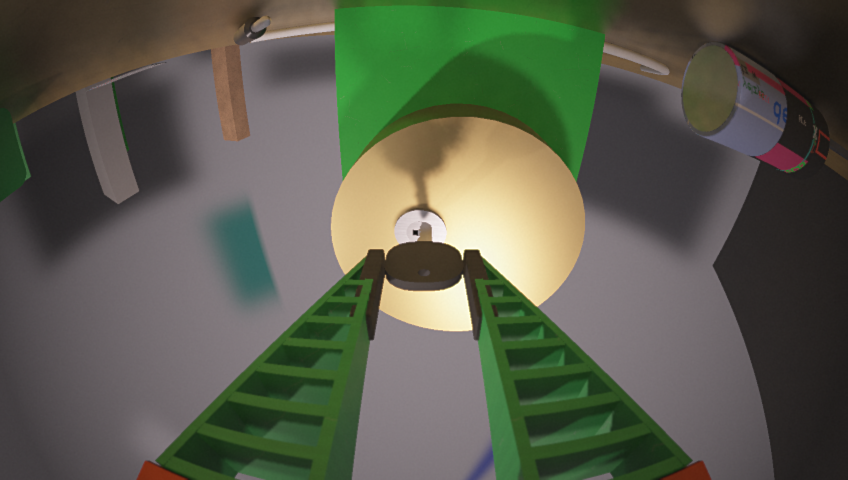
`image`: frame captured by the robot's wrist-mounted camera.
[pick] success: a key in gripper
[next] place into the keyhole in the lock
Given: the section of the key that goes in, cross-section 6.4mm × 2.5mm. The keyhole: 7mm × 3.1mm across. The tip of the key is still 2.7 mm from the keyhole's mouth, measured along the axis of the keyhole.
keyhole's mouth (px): [420, 232]
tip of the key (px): [423, 224]
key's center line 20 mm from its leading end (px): [423, 247]
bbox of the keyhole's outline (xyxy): [412, 229, 428, 236]
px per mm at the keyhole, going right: 2.2
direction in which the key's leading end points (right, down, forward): [0.00, -0.48, 0.87]
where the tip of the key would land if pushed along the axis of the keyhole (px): [424, 221]
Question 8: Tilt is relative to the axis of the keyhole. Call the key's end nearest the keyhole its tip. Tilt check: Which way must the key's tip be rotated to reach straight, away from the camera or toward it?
The tip must be rotated 7.2° toward the camera.
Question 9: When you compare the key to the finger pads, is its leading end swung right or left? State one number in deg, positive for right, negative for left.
0.0
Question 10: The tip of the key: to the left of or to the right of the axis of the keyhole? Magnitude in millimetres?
1 mm right
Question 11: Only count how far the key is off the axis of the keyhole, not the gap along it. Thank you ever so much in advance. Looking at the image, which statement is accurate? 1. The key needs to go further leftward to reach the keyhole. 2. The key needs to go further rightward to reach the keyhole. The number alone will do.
1
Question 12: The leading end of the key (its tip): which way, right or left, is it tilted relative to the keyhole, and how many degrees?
Left, 2.3°
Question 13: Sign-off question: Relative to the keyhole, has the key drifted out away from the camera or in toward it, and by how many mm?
In toward the camera, 6 mm
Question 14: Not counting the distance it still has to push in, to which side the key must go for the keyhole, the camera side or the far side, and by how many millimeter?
To the far side, 6 mm.
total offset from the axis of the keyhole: 6 mm
